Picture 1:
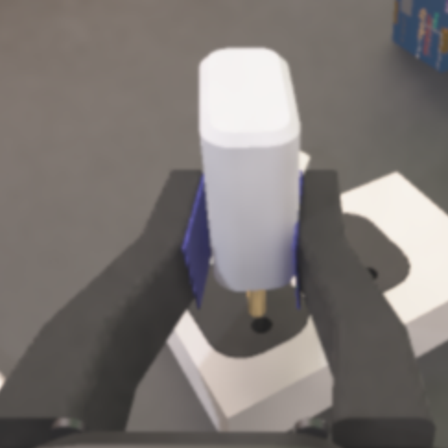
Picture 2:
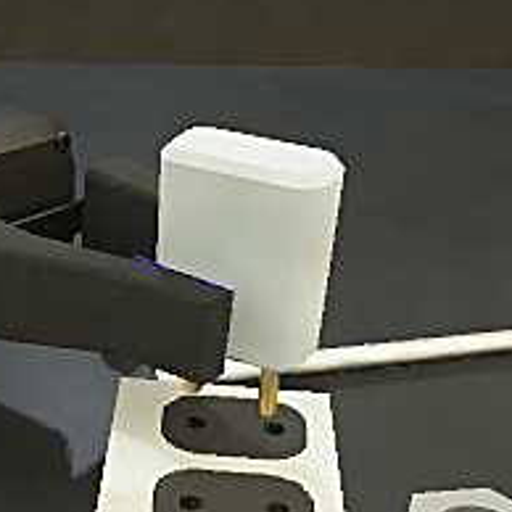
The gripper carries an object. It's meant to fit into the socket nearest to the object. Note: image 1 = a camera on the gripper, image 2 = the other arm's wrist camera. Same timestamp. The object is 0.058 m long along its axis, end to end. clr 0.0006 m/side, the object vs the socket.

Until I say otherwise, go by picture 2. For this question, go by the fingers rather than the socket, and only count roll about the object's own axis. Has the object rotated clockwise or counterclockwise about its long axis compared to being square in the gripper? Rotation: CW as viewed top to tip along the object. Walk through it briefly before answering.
Across its tip, its midline runs from [184, 387] to [274, 414]
Square in the fingers, that would run from [188, 384] to [270, 418]
So it's rolled about 10° counterclockwise
Final answer: counterclockwise
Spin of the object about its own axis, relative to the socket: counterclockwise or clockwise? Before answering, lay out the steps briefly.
Across its tip, its midline runs from [184, 387] to [274, 414]
Matched to the socket, that would run from [179, 398] to [278, 404]
So it's rolled about 24° clockwise
Final answer: clockwise
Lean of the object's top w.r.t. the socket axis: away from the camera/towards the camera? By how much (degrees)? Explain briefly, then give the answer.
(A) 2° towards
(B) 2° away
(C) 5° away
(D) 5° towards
Tip at [228, 401]
50 mm back along its center line: [248, 189]
If it were straight, that would be at [254, 187]
The difference has a component of 2.9 px towards the camera
At about 1.68 px/mm, that's 2.9 / 1.68 = 1.7 mm
Its top leans asin(1.7 / 50) = 2° that way, so its tip points away from the camera
Final answer: A
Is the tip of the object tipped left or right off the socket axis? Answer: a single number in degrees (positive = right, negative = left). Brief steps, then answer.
Tip at [228, 401]
50 mm back along its center line: [248, 189]
If it were straight, that would be at [254, 187]
The difference has a component of 4.8 px left
At about 4.9 px/mm, that's 4.8 / 4.9 = 1.0 mm
Its top leans asin(1.0 / 50) = 1° that way, so its tip points right
Final answer: +1
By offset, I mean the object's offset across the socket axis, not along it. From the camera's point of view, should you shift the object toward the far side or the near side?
The far side
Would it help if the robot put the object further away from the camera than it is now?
Yes
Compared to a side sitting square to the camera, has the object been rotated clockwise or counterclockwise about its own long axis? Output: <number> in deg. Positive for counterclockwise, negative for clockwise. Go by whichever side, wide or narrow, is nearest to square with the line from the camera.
-22
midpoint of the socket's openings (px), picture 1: [244, 301]
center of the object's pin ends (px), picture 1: [254, 282]
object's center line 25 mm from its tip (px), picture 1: [251, 210]
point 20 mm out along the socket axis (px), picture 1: [238, 248]
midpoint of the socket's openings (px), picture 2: [234, 425]
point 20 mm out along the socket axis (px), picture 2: [243, 350]
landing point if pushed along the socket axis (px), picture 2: [225, 430]
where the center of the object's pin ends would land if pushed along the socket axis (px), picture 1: [256, 303]
